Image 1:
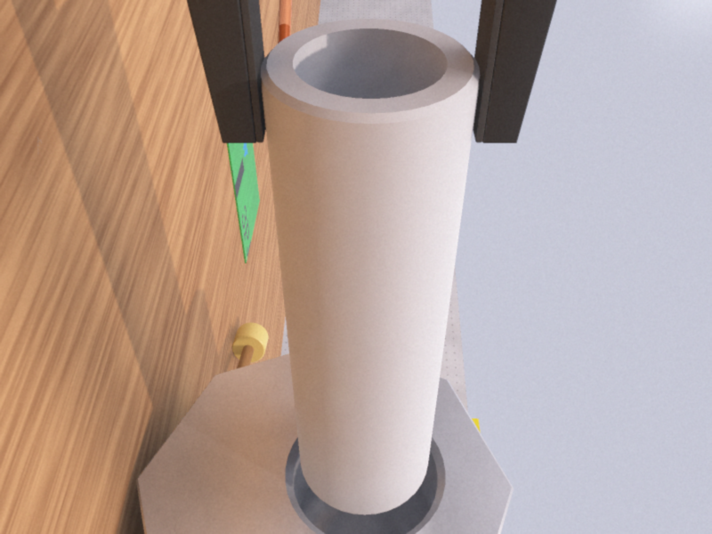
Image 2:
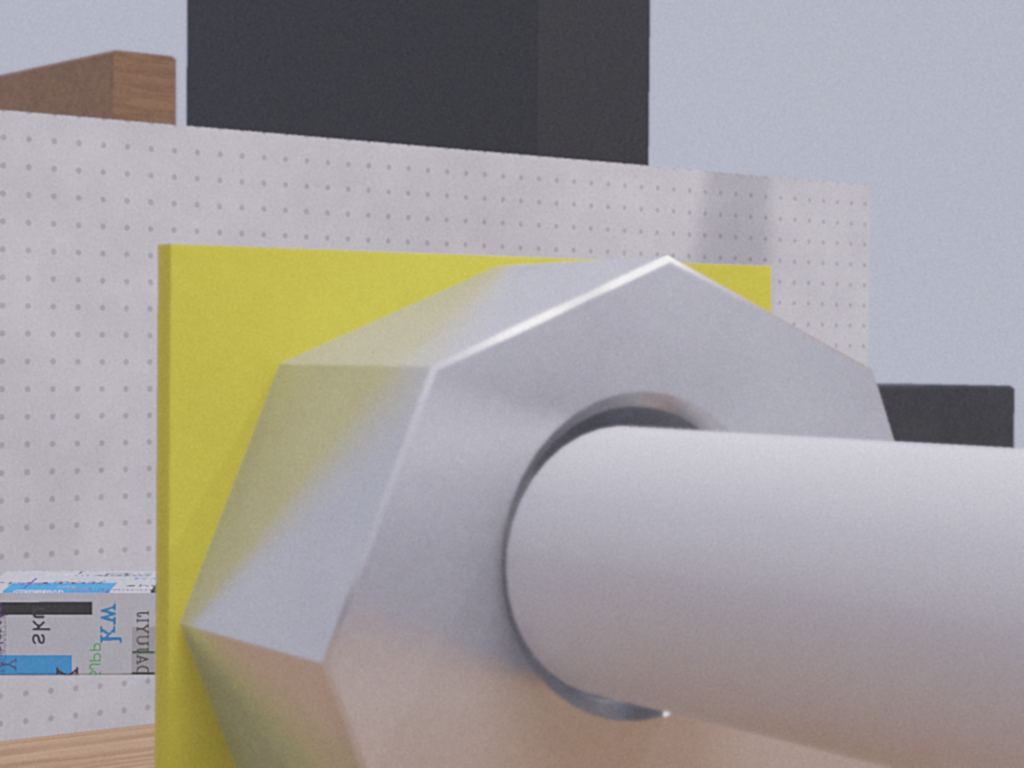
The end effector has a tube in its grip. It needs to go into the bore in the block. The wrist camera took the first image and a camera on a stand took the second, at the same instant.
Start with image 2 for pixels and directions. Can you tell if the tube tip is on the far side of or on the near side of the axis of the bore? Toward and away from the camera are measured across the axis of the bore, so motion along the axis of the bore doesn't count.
Near side
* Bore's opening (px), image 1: (365,470)
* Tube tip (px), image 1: (364,454)
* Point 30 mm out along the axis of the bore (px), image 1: (366,405)
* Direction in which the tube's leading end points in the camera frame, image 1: [0.00, 0.74, 0.68]
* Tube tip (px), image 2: (621,561)
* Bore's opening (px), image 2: (642,556)
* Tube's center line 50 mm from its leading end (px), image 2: (872,599)
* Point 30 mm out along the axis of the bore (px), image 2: (783,576)
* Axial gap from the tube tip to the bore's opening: 1 mm
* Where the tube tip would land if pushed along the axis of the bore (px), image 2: (615,560)
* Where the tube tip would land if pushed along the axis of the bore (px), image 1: (364,456)
